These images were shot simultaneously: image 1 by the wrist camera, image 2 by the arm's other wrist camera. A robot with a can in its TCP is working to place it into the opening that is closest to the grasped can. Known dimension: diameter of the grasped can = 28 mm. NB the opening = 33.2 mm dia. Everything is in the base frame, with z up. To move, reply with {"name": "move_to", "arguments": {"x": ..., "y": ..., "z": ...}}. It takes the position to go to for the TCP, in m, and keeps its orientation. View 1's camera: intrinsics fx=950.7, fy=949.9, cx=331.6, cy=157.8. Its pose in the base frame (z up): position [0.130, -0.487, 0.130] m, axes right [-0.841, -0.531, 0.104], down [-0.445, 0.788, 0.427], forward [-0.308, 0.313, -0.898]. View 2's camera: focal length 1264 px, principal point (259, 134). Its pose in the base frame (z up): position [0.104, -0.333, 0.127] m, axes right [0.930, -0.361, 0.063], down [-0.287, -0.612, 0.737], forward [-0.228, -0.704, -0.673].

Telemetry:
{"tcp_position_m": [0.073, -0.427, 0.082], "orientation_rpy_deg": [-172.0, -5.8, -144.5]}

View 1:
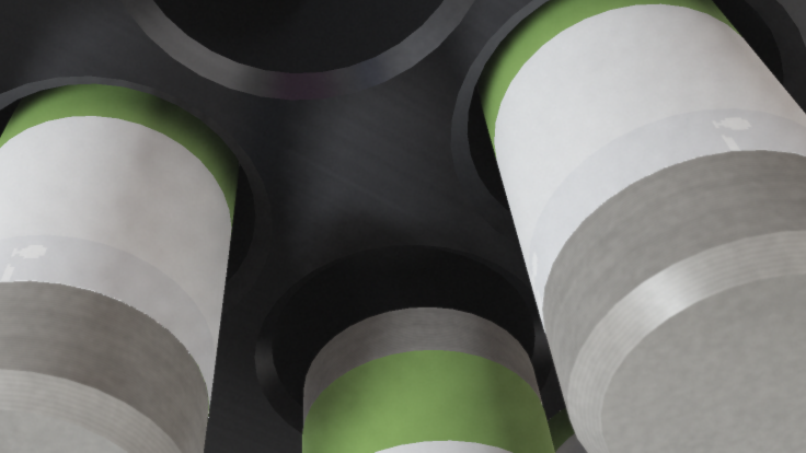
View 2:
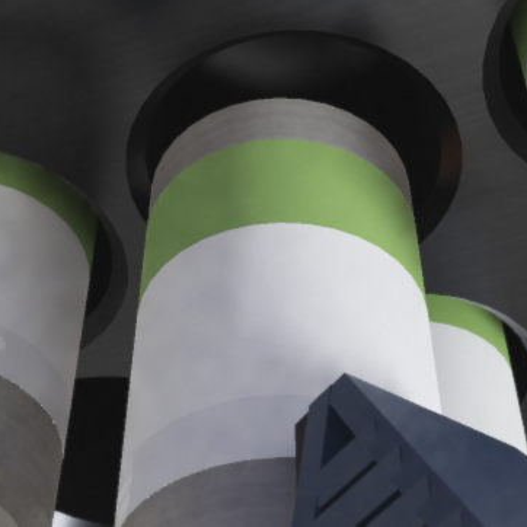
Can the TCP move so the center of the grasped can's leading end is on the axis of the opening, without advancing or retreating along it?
{"name": "move_to", "arguments": {"x": 0.075, "y": -0.427, "z": 0.082}}

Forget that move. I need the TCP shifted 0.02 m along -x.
{"name": "move_to", "arguments": {"x": 0.053, "y": -0.427, "z": 0.082}}
